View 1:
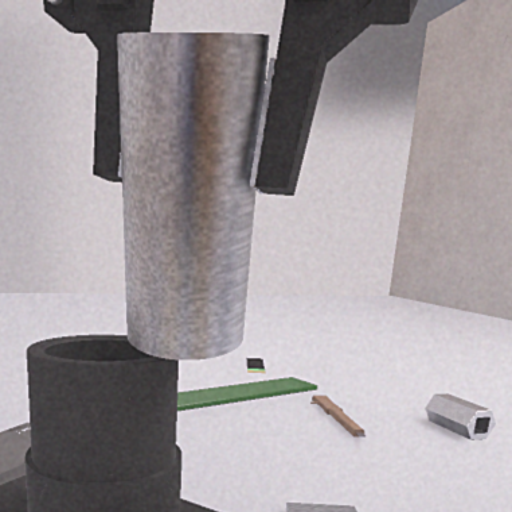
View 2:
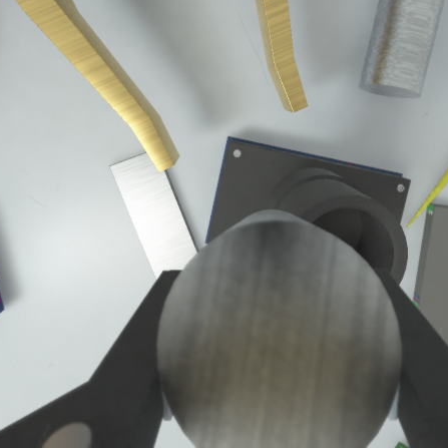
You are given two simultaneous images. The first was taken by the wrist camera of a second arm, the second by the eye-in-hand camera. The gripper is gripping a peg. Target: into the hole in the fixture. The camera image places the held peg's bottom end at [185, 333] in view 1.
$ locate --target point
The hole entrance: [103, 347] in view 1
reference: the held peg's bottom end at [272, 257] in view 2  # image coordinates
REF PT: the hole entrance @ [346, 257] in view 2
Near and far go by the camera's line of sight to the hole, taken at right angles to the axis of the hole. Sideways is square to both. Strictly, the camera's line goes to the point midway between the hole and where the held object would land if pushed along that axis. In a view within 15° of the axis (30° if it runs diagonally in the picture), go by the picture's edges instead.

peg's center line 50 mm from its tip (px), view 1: [190, 127]
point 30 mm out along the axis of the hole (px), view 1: [103, 242]
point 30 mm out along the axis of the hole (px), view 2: [383, 302]
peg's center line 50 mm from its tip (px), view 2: [275, 304]
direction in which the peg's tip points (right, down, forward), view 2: [0.03, 0.16, 0.99]
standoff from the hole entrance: 7 mm
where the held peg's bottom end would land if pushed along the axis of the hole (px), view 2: [270, 249]
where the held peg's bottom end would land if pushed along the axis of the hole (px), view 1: [184, 359]
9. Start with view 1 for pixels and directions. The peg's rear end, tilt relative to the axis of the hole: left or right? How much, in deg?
left, 2°
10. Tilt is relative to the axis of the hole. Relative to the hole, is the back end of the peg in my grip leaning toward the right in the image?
No
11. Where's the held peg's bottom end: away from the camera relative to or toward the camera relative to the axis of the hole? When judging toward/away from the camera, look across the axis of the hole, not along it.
toward
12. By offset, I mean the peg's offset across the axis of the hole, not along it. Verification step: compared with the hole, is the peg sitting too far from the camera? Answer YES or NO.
NO
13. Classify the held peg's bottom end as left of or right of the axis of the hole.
right
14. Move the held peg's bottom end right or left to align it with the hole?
left
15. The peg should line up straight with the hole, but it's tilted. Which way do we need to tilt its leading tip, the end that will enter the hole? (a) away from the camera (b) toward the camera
b
